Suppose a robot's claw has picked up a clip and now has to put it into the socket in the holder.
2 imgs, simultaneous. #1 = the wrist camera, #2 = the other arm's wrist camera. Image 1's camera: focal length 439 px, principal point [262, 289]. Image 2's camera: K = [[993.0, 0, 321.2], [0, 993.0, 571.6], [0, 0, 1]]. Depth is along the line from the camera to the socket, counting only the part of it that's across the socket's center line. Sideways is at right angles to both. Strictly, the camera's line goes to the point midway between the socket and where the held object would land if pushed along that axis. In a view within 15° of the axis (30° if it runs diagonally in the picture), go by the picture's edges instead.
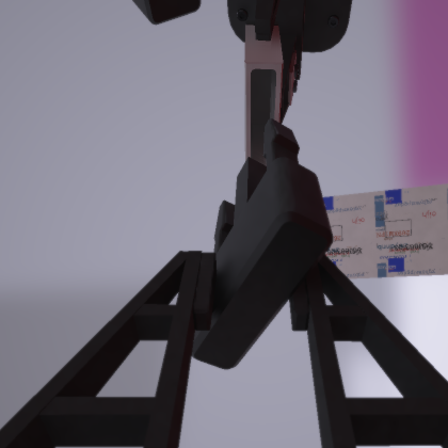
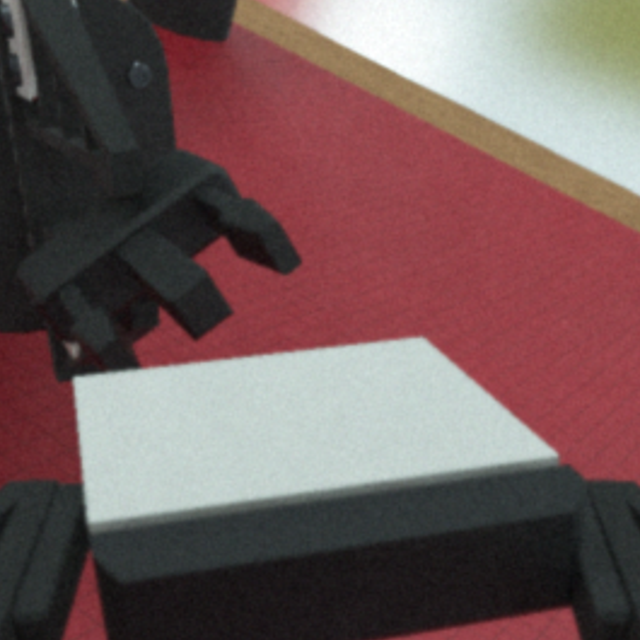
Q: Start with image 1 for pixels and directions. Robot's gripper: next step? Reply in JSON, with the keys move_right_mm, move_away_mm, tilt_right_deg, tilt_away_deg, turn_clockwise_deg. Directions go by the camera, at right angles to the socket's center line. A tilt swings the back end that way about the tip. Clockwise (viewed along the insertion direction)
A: {"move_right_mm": 2.6, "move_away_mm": 1.3, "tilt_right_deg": 0, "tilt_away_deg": 8, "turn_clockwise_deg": -28}
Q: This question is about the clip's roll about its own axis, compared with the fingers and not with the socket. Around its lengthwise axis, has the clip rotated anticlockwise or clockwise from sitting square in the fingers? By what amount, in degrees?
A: clockwise, 28°
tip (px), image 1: [253, 171]
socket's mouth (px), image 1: [262, 123]
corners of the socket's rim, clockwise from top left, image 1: [250, 68], [276, 69], [272, 169], [250, 168]
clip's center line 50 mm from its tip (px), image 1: [253, 305]
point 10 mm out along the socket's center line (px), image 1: [263, 140]
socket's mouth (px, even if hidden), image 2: [257, 406]
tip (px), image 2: [202, 307]
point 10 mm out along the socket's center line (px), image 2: [239, 374]
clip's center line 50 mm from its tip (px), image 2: [113, 230]
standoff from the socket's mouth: 27.7 mm
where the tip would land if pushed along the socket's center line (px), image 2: [243, 382]
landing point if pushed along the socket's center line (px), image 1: [253, 119]
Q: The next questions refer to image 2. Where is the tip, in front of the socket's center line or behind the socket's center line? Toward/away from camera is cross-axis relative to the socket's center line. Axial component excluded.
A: in front
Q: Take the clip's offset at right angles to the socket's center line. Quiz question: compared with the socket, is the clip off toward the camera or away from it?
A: Toward it
